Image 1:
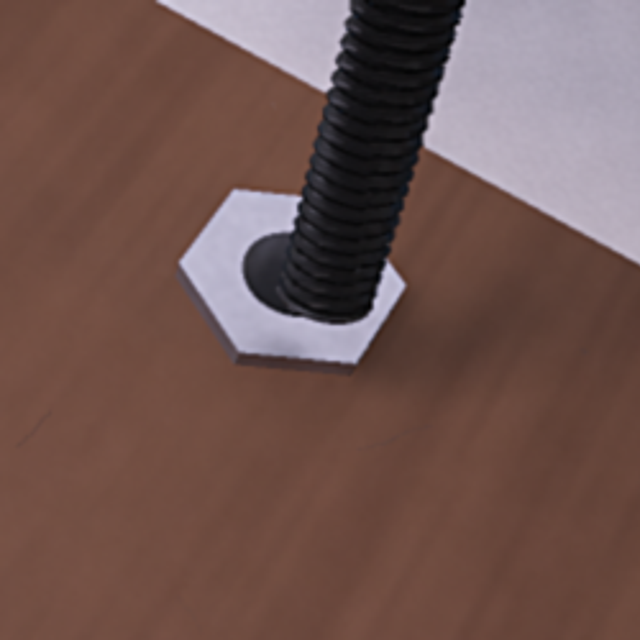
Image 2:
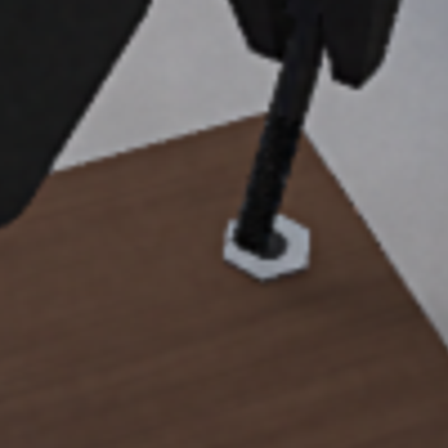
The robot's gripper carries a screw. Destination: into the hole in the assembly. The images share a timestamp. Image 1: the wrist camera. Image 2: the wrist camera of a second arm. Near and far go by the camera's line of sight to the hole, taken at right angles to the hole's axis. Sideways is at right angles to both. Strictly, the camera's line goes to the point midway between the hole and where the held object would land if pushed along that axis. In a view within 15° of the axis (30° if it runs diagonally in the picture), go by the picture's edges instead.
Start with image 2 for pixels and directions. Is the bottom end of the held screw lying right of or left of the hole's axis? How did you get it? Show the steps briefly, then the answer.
Tip at (249, 244), hole at (267, 244)
Gap along the axis ≈ 4.0 mm
Pushed straight in, it lands at (247, 265)
Its miss has a component of 18.0 px left
Scale that way ≈ 7.61 px/mm
Offset = 18.0 / 7.61 = 2.4 mm
Final answer: Left
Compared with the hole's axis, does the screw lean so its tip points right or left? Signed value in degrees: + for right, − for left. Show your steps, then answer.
Tip at (249, 244)
30 mm back along its center line: (309, 35)
If it were straight, that would be at (259, 69)
The difference has a component of 49.0 px right
At about 8.32 px/mm, that's 49.0 / 8.32 = 5.9 mm
Its tail end leans asin(5.9 / 30) = 11° that way, so its tip points left
Final answer: -11
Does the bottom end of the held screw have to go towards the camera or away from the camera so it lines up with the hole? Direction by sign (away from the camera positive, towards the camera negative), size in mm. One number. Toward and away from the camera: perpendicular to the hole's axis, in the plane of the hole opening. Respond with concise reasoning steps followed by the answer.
Image 2: tip at (249, 244), hole at (267, 244)
Image 1: tip at (324, 300), hole at (293, 274)
Let g be the gap along the axis, d the offset away from image 2's camera, and s the offset to the right in image 2
s ≈ -2.4 mm
In image 2 it looks -0.3 mm out along the axis: 0.69 g + 0.73 d = -0.3
In image 1 it looks 1.9 mm across the axis (right is positive): -0.8 d + 0.6 s = 1.9
Solving: g = 4.0 mm, d = -4.2 mm
Final answer: 4.2
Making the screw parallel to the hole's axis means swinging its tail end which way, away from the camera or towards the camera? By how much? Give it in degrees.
18° towards
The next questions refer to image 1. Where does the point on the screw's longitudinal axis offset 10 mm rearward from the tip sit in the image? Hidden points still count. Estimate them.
(377, 109)
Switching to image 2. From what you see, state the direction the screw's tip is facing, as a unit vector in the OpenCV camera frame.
[-0.18, 0.85, 0.49]
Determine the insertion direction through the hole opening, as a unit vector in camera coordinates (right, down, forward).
[0.06, 0.69, 0.72]
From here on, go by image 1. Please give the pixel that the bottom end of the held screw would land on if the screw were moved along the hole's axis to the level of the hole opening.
(302, 347)
